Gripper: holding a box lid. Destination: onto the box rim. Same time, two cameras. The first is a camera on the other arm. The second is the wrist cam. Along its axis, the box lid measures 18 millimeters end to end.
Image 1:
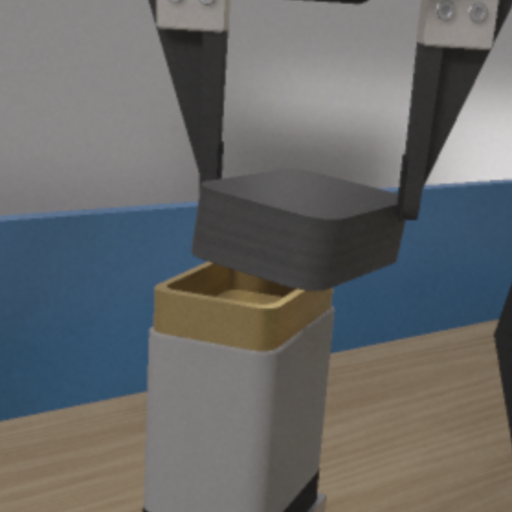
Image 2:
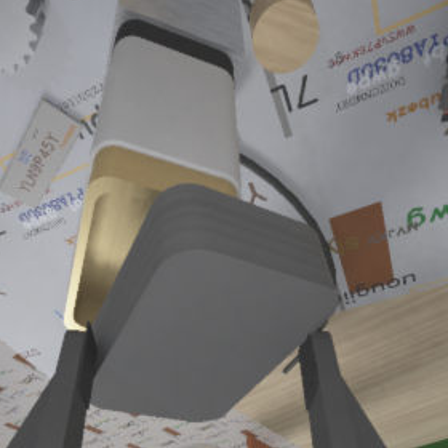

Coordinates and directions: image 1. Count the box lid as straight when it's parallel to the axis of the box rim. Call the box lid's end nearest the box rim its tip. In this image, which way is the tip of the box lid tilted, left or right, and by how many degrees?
Left, 5.7 degrees
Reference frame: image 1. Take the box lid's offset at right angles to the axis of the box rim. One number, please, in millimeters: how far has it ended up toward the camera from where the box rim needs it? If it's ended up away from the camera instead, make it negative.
-1.2 mm
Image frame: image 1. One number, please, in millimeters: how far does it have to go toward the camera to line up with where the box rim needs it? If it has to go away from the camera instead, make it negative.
+1.2 mm
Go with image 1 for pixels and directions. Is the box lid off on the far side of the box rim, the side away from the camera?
Yes
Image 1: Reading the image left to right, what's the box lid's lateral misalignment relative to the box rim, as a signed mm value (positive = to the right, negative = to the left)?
+13.2 mm
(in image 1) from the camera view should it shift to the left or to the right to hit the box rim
to the left
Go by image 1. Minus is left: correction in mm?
-13.2 mm
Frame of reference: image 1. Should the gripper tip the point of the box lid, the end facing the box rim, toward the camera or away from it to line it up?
Toward the camera
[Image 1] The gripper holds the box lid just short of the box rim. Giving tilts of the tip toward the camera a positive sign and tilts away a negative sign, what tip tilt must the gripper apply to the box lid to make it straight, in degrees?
+1.6°
